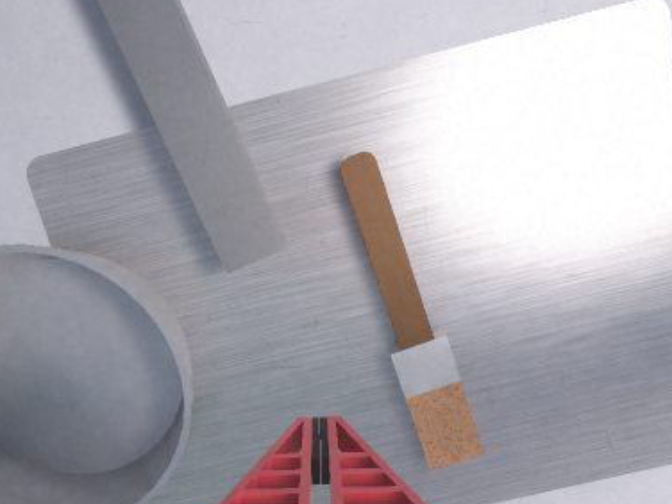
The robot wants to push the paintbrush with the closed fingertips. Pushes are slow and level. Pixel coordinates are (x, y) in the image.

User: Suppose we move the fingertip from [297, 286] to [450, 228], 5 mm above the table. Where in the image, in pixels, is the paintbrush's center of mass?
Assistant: [413, 333]

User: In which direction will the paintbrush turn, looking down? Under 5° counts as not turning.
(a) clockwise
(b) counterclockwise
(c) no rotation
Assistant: a
